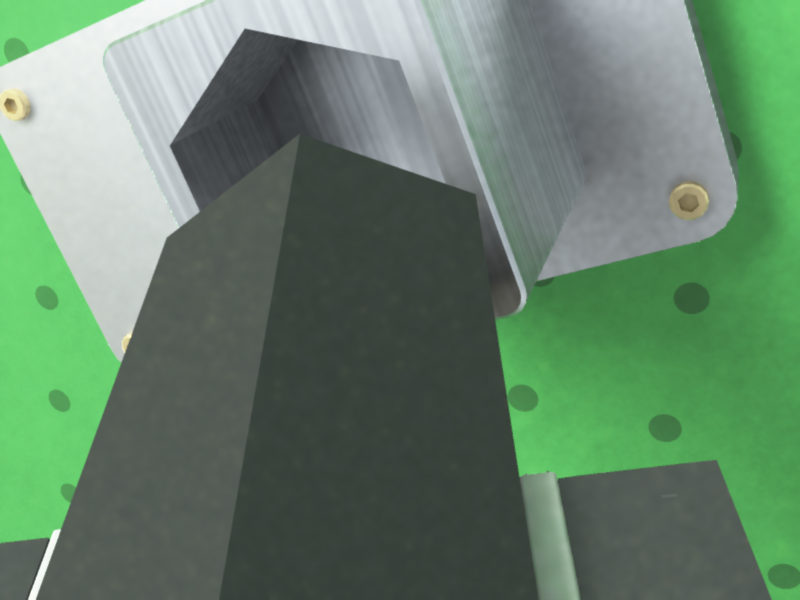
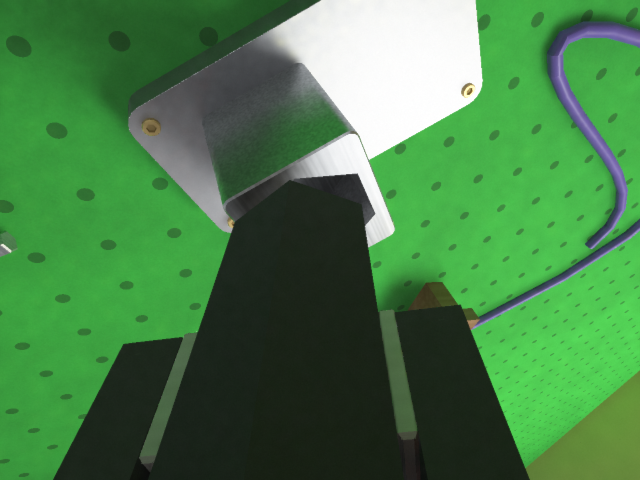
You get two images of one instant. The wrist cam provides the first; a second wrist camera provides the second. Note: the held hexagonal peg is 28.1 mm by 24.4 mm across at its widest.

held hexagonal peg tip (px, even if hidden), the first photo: (337, 282)
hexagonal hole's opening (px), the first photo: (308, 179)
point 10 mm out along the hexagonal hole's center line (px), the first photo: (260, 216)
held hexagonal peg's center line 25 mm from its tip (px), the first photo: (319, 508)
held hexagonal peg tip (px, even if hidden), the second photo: (304, 239)
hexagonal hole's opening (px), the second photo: (320, 220)
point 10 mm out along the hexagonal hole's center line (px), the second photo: (335, 250)
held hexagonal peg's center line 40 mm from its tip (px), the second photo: (291, 431)
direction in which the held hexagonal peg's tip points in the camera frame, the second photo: [-0.01, -0.57, 0.82]
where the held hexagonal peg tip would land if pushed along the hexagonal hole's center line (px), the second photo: (291, 209)
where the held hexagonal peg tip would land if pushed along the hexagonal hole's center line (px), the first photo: (376, 240)
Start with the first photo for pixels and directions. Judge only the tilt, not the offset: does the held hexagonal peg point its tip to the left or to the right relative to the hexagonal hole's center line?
left
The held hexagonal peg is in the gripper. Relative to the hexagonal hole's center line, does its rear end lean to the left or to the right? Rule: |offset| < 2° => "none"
right
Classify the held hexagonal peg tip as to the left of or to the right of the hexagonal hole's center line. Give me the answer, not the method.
right
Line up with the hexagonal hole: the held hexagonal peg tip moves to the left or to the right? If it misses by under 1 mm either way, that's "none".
left
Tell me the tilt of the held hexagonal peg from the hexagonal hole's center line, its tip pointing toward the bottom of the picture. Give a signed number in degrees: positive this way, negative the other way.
-10
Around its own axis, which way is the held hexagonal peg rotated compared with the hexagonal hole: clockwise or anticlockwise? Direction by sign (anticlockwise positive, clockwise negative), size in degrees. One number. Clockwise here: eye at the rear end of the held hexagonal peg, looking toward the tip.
-15
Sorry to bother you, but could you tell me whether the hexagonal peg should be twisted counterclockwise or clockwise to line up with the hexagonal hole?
Counterclockwise
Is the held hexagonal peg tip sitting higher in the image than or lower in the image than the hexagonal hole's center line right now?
lower
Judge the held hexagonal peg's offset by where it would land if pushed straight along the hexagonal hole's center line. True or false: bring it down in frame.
False
